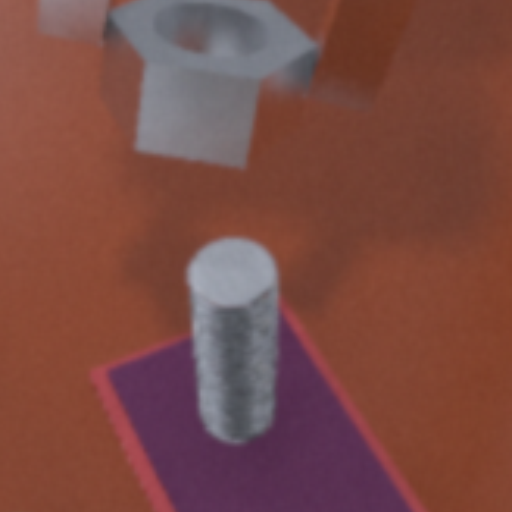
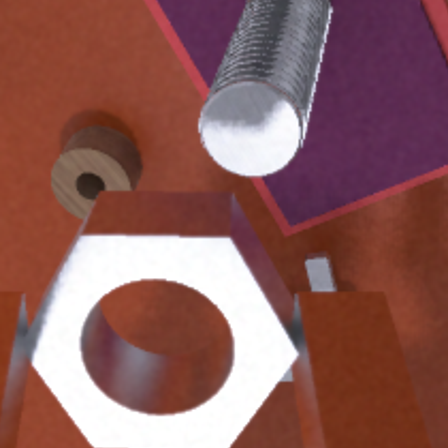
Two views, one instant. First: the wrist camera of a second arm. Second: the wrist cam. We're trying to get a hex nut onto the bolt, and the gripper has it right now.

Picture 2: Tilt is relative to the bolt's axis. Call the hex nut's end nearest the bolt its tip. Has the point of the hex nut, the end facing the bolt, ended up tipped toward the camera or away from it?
Away from it
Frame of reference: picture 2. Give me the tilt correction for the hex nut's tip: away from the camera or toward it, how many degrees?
Toward the camera, 13°
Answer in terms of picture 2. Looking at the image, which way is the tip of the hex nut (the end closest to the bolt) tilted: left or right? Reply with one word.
left
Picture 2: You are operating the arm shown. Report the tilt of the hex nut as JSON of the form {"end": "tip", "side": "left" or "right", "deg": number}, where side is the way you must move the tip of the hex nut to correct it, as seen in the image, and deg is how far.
{"end": "tip", "side": "right", "deg": 4}
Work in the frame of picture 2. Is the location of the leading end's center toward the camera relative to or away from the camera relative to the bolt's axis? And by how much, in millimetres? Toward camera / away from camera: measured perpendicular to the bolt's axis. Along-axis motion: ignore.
4 mm away
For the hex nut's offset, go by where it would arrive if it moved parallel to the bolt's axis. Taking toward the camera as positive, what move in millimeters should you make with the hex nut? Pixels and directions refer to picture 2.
4 mm
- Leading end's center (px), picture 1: [199, 112]
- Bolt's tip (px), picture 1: [233, 269]
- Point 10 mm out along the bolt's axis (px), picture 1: [232, 239]
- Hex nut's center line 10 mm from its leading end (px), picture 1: [206, 63]
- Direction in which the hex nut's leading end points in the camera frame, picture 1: [-0.19, 0.80, 0.57]
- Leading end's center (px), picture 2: [167, 294]
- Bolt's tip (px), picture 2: [250, 132]
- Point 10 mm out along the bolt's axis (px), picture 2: [242, 158]
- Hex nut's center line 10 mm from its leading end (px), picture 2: [161, 325]
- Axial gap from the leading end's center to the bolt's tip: 47 mm
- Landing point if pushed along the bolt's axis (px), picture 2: [221, 142]
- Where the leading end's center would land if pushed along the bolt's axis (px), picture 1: [207, 277]
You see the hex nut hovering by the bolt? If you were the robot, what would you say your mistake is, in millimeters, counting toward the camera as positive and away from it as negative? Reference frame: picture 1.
+2 mm
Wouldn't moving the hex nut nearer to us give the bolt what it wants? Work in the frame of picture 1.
No
